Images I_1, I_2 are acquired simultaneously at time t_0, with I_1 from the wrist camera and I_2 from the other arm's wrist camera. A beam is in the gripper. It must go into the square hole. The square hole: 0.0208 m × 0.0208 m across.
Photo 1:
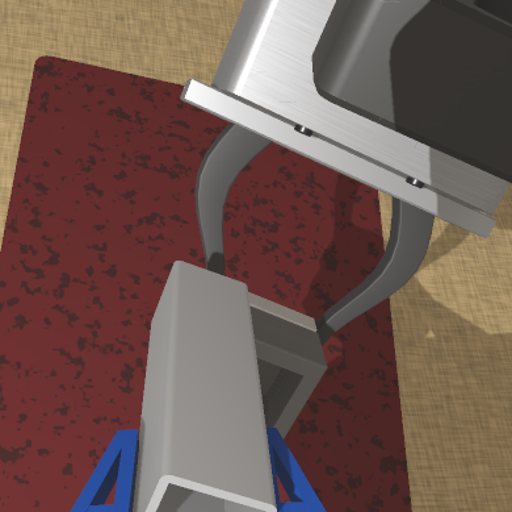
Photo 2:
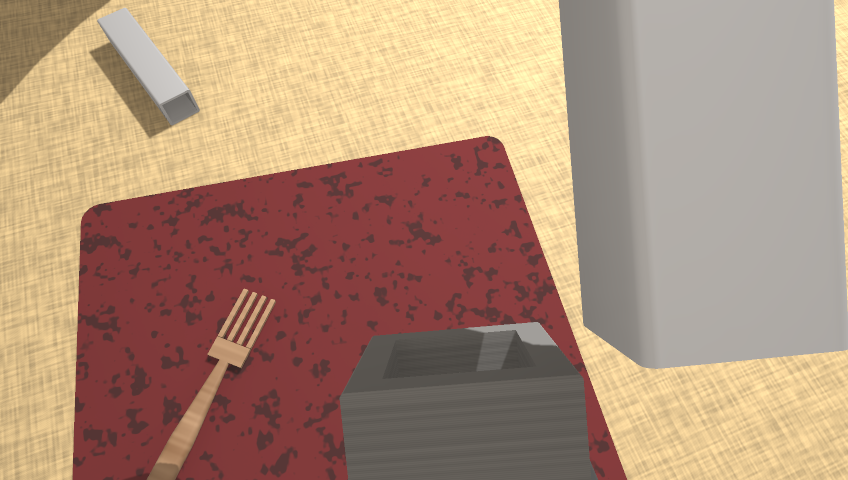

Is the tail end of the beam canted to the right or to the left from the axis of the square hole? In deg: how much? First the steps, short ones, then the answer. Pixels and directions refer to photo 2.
Tip at (696, 334)
30 mm back along its center line: (679, 62)
If it were straight, that would be at (679, 62)
The difference has a component of 0.0 px to the right
At about 10.05 px/mm, that's 0.0 / 10.05 = 0.0 mm
Its tail end leans asin(0.0 / 30) = 0° that way
Answer: 0°
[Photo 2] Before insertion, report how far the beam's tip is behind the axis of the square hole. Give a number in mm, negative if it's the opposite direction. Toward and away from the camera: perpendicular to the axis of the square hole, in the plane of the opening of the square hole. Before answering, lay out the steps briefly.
Photo 2: tip at (696, 334), square hole at (456, 351)
Photo 1: tip at (198, 305), square hole at (254, 392)
Let g be the gap along the axis, d the offset away from photo 2's camera, and s the offset to the right in photo 2
s ≈ 30.3 mm
In photo 2 it looks -0.3 mm out along the axis: 0.96 g + 0.27 d - 0.05 s = -0.3
In photo 1 it looks -11.7 mm across the axis (right is positive): -0.67 d - 0.74 s = -11.7
Solving: g = 5.8 mm, d = -16.0 mm
Answer: -16.0
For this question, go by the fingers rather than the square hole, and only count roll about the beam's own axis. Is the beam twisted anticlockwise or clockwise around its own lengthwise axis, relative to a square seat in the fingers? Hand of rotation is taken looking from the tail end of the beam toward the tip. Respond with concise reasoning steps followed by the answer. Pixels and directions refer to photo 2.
Across its tip, its midline runs from (607, 342) to (784, 325)
Square in the fingers, that would run from (626, 351) to (757, 319)
So it's rolled about 22° clockwise
Answer: clockwise
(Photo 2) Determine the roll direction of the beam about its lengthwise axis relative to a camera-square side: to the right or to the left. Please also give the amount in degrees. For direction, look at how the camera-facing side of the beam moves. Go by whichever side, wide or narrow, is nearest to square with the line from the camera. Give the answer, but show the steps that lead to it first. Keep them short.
Across its tip, its midline runs from (607, 342) to (784, 325)
Square to the camera, that would run from (603, 332) to (804, 336)
So it's rolled about 27° to the right
Answer: right, 27°
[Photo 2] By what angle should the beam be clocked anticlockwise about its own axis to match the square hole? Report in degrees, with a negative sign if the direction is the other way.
-3
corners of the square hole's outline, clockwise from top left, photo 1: (237, 350), (304, 376), (271, 431), (206, 407)
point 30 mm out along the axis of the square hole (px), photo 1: (262, 455)
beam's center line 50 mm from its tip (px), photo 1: (199, 414)
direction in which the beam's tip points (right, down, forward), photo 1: [0.00, -0.54, 0.84]
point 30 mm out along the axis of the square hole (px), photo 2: (439, 155)
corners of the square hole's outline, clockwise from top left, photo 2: (395, 340), (515, 329), (536, 366), (382, 379)
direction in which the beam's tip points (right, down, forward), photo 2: [0.09, 0.99, 0.06]
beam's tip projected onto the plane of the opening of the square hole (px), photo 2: (699, 383)
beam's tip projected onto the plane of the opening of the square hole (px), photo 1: (198, 296)
